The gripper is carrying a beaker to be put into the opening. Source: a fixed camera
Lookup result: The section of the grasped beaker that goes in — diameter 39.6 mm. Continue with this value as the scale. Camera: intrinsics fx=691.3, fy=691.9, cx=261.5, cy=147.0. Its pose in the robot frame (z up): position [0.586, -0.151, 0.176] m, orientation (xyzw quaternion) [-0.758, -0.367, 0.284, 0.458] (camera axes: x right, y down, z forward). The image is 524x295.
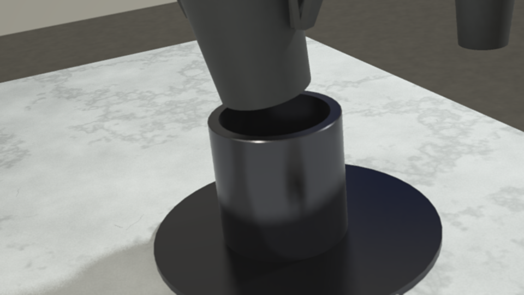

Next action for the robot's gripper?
Swing the beaker's rear end 9° right and 4° away from the camera, pivoting on its leading end. Move the beaker 5 mm away from the camera. Then slide it straight in.

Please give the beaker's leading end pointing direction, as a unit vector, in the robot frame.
[0.02, 0.16, -0.99]

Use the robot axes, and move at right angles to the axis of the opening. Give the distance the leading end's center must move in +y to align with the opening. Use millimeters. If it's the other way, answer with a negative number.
5

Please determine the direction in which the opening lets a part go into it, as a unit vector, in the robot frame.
[0.00, 0.00, -1.00]

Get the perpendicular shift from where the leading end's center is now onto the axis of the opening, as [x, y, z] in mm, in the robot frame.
[-2.3, 4.7, 0.0]
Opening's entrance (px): (274, 113)
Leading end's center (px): (265, 87)
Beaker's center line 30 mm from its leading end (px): (248, 21)
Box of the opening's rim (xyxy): [218, 93, 330, 136]
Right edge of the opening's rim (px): (330, 107)
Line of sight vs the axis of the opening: 68°
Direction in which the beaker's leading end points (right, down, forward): [0.24, 0.85, 0.47]
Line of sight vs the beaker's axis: 66°
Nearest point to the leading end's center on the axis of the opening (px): (271, 83)
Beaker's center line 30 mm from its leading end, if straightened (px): (258, 18)
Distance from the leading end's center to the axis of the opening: 5 mm
